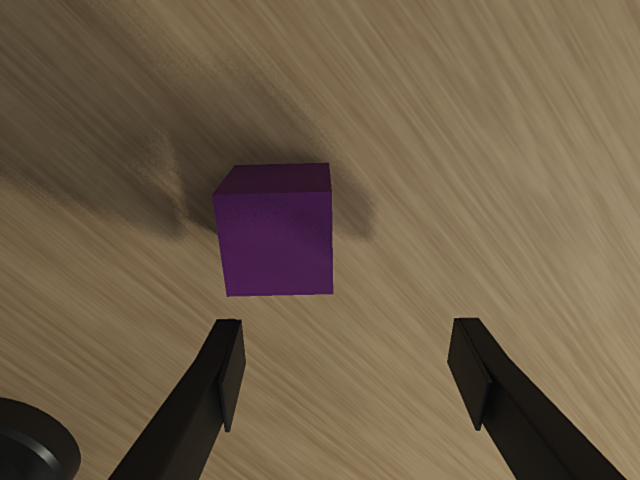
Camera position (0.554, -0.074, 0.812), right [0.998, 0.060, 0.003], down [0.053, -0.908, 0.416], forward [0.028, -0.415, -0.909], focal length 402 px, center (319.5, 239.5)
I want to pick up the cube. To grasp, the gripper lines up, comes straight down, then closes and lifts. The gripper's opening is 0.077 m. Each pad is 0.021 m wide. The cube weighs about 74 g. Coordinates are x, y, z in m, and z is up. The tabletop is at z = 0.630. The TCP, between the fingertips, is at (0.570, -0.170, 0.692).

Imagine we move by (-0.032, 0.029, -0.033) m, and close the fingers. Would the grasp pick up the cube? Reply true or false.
true

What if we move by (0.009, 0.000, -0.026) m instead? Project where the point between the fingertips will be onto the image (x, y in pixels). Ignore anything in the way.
(364, 302)

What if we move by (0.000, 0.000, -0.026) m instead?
(343, 301)

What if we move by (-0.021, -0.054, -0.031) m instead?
(291, 386)

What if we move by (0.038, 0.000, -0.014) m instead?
(437, 322)

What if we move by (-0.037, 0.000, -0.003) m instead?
(248, 330)

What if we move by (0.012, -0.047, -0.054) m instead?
(355, 348)

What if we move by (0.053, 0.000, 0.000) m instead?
(488, 347)

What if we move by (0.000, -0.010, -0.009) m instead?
(343, 345)
